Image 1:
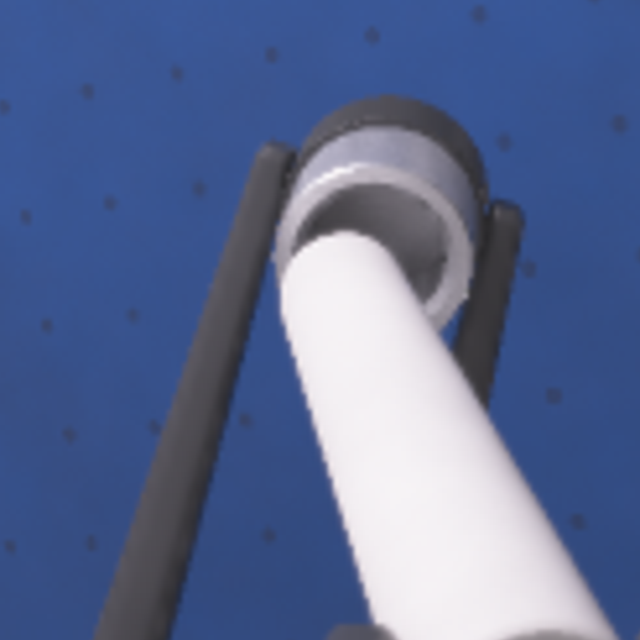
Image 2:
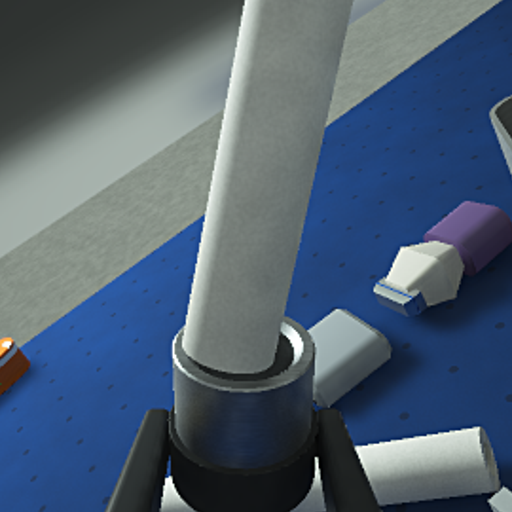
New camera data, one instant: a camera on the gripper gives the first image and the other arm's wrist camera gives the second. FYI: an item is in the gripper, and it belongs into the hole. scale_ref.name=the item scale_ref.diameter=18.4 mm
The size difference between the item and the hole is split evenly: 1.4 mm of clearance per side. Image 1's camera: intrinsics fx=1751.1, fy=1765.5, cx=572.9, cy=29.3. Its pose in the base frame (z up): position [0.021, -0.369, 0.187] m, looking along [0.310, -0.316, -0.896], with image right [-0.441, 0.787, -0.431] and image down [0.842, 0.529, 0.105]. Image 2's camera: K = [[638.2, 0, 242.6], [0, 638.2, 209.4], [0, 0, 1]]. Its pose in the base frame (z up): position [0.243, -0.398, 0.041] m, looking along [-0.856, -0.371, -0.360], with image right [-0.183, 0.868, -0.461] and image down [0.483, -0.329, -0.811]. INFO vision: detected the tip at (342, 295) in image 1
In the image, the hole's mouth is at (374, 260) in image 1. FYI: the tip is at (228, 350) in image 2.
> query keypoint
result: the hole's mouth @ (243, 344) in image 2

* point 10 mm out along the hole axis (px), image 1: (368, 286)
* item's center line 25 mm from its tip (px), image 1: (365, 345)
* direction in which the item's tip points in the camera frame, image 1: [-0.24, -0.12, 0.96]
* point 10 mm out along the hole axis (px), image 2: (244, 302)
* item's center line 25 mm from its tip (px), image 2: (252, 229)
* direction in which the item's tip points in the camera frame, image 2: [-0.19, 0.96, 0.23]
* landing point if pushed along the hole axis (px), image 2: (228, 360)
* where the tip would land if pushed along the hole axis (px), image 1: (344, 289)

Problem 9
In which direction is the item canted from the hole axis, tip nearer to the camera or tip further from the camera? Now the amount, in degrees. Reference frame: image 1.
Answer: 9 deg further

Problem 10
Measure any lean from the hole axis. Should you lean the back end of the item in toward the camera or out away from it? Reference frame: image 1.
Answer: away

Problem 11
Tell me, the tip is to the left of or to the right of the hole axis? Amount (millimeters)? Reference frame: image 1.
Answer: 3.2 mm left

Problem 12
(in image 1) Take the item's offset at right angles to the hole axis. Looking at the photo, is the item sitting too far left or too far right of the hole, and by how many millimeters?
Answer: Too far left, 3.2 mm

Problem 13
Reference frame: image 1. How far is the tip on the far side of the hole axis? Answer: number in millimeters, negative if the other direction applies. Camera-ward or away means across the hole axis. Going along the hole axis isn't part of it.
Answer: 5.4

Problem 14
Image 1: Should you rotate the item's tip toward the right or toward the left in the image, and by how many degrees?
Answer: Toward the right, 11°

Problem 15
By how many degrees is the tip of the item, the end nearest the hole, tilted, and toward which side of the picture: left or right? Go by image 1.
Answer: 11° to the left

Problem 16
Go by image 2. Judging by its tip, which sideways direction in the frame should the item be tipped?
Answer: Right
